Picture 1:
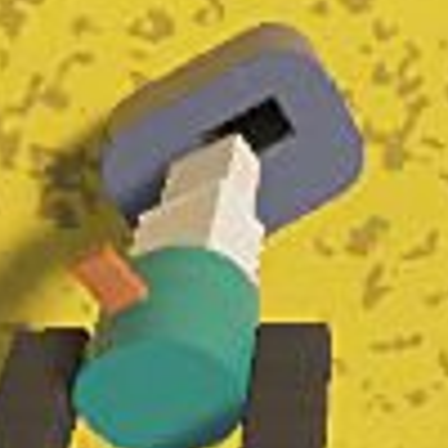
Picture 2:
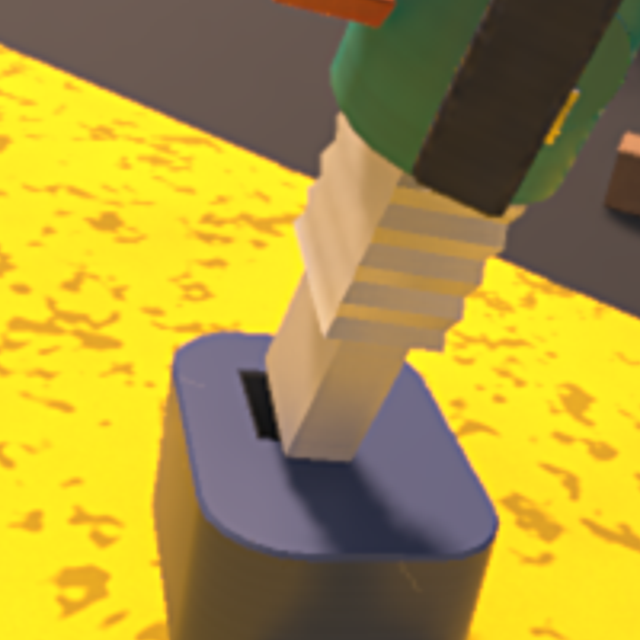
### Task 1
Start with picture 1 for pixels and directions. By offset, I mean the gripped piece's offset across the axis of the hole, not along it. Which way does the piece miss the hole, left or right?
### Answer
left
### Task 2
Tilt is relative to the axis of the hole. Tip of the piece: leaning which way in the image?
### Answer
Right
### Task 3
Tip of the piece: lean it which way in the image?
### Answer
Left
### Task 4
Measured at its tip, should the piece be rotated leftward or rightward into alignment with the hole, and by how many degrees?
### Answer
Leftward, 12°
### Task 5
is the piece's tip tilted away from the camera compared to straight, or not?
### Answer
no
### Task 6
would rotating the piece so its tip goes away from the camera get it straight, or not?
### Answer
yes
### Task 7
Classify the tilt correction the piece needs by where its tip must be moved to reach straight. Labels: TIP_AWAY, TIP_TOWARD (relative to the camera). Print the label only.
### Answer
TIP_AWAY
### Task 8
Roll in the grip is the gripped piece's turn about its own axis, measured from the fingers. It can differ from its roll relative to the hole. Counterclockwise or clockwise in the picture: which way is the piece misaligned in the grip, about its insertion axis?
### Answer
counterclockwise
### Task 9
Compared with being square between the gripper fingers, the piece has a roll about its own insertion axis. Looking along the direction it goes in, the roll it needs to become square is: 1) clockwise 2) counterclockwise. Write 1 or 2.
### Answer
1
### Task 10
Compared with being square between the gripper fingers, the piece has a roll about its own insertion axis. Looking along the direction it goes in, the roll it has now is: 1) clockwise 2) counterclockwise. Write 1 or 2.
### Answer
2
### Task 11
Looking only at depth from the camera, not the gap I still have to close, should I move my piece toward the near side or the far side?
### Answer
Toward the near side.
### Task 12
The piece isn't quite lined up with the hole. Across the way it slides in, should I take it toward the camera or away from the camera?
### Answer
toward
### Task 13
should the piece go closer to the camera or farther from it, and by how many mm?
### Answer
closer to the camera, 3 mm
